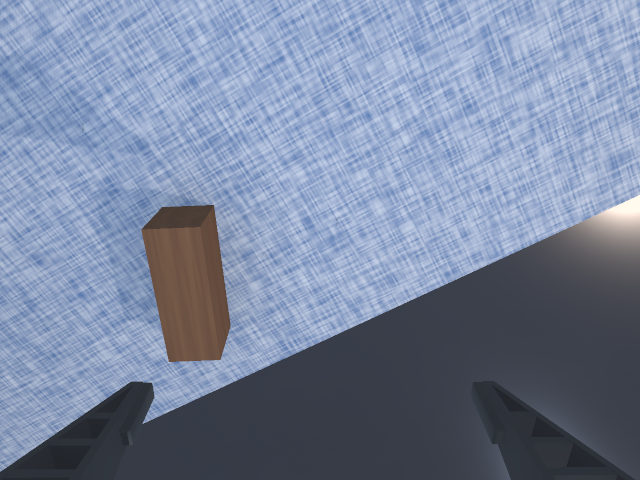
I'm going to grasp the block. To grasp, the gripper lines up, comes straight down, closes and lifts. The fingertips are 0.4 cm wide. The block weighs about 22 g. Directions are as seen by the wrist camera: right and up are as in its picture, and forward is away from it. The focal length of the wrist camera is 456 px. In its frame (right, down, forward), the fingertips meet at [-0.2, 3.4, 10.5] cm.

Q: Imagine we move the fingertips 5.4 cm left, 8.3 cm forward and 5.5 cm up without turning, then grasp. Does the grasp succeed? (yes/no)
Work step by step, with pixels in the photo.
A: Open fingertips: [96, 188] and [274, 189]
Their height above the table: 0.6 cm
Way in: clear.
Between the pads: nothing. They close 0.7 cm to the side of it.
Answer: no

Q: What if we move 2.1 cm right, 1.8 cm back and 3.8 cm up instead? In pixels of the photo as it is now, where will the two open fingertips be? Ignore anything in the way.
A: [228, 221] and [610, 222]
